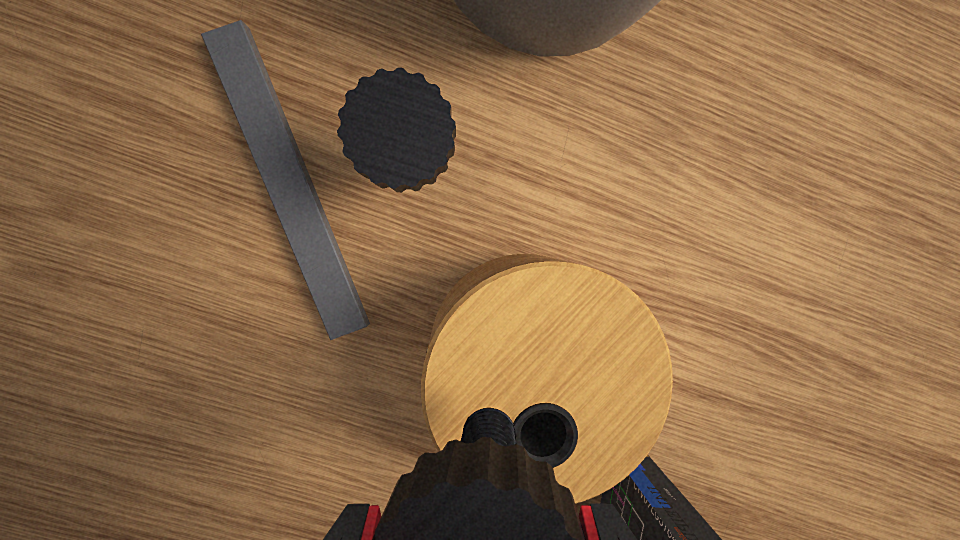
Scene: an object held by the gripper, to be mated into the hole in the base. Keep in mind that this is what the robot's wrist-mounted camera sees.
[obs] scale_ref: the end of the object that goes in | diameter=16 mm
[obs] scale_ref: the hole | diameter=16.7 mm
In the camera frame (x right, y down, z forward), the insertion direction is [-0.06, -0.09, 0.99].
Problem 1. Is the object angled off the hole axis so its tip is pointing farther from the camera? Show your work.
Tip at [489, 432]
30 mm back along its center line: [484, 499]
If it were straight, that would be at [501, 502]
The difference has a component of 7.7 px closer to the camera
At about 4.23 px/mm, that's 7.7 / 4.23 = 1.8 mm
Its rear end leans asin(1.8 / 30) = 3° that way, so its tip points farther from the camera
Answer: Yes

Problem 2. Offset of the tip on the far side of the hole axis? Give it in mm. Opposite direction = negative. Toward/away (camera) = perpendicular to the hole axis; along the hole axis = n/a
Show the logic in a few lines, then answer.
Tip at [489, 432], hole at [544, 437]
Gap along the axis ≈ 18.2 mm
Pushed straight in, it lands at [484, 404]
Its miss has a component of 49.9 px closer to the camera
Scale that way ≈ 2.72 px/mm
Offset = 49.9 / 2.72 = 18.3 mm
Answer: -18.3

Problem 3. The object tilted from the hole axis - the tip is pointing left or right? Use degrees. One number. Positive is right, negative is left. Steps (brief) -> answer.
Tip at [489, 432]
30 mm back along its center line: [484, 499]
If it were straight, that would be at [501, 502]
The difference has a component of 15.4 px left
At about 4.56 px/mm, that's 15.4 / 4.56 = 3.4 mm
Its rear end leans asin(3.4 / 30) = 7° that way, so its tip points right
Answer: 7

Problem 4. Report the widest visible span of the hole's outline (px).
47

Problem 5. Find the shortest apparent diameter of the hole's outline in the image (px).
44

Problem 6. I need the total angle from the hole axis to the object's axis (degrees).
7
